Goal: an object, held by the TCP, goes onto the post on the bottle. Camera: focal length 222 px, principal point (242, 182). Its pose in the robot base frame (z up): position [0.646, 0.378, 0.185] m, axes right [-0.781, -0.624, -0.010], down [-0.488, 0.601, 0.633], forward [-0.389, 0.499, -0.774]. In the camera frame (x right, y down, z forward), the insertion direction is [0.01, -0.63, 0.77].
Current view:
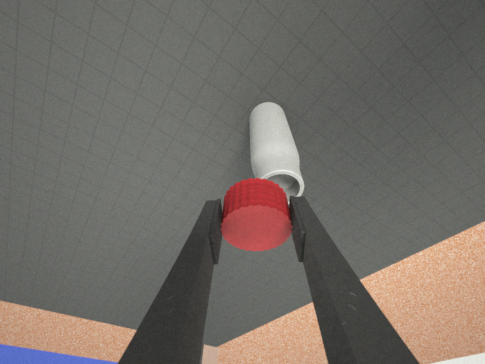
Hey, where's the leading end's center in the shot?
(255, 202)
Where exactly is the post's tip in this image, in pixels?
(280, 189)
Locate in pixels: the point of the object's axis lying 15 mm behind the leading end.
(256, 227)
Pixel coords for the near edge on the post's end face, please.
(278, 171)
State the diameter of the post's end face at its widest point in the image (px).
47 px
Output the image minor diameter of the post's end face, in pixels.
34 px
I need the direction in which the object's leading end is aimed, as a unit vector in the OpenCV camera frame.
[0.02, -0.63, 0.77]
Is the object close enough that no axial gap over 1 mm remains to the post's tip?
No
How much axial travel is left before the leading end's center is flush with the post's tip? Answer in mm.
9 mm
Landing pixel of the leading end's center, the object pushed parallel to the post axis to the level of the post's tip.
(254, 189)
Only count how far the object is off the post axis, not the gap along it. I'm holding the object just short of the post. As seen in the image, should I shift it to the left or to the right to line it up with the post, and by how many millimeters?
To the right, 13 mm
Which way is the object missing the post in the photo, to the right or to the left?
It's missing it to the left.
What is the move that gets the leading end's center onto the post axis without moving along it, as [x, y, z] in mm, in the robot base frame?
[-10.2, -8.3, 0.0]
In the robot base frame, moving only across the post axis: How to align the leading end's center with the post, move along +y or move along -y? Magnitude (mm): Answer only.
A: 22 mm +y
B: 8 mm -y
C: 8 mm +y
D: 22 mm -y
B
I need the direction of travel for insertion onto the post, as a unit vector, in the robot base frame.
[0.00, 0.00, -1.00]
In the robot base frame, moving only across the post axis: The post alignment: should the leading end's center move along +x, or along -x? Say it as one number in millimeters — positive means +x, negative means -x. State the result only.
-10
